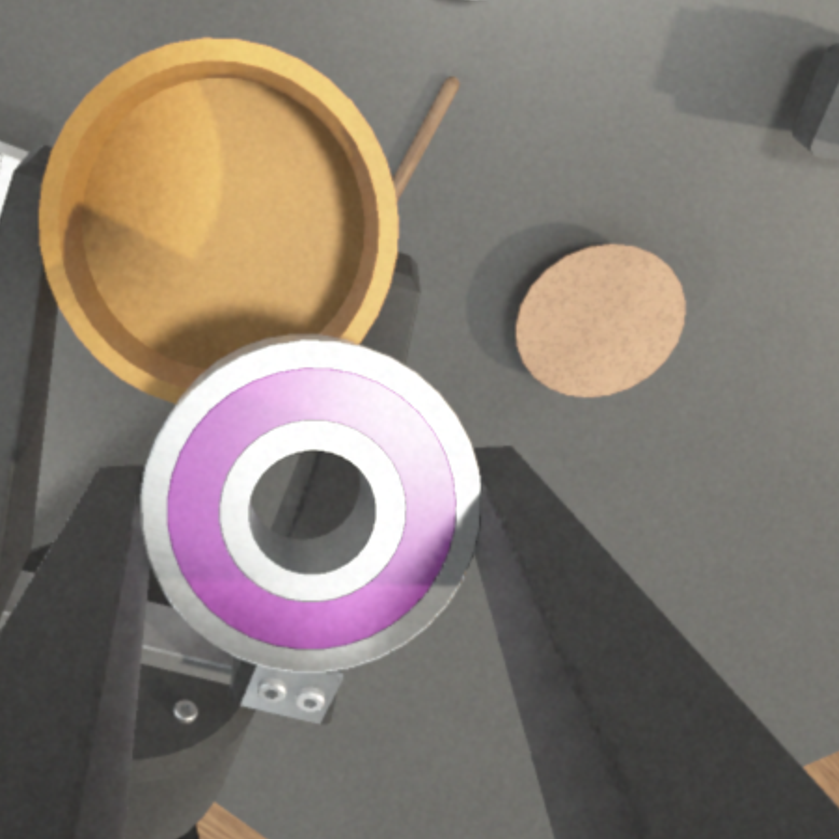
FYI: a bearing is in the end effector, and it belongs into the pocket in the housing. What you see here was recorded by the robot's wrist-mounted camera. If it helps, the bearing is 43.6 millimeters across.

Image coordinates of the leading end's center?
(303, 484)
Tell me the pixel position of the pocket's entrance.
(219, 235)
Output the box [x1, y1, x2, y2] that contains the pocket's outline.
[59, 61, 378, 391]
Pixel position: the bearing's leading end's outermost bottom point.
(303, 625)
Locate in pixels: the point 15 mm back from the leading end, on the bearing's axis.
(311, 509)
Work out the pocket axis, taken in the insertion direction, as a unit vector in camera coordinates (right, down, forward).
[-0.03, -0.30, 0.95]
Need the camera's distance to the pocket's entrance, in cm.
12.5 cm
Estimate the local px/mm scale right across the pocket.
7.3
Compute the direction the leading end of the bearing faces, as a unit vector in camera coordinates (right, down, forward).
[-0.04, -0.19, 0.98]
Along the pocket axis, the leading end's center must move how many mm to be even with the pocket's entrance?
Unclear when looking along the axis: roughly 0 to 14 mm. A side view would settle it.
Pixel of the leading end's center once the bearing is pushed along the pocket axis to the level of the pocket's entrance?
(302, 477)
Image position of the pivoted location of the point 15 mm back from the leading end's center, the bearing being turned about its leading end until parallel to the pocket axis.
(309, 520)
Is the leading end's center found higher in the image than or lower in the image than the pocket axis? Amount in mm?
lower, 35.0 mm
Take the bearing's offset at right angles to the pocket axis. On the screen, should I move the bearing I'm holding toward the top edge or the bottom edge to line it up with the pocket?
top
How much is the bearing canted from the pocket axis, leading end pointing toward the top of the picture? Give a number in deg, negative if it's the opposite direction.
-6.1
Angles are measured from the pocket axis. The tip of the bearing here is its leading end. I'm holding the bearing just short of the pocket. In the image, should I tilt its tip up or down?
Up
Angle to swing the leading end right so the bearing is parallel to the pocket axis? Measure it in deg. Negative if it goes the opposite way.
0.8
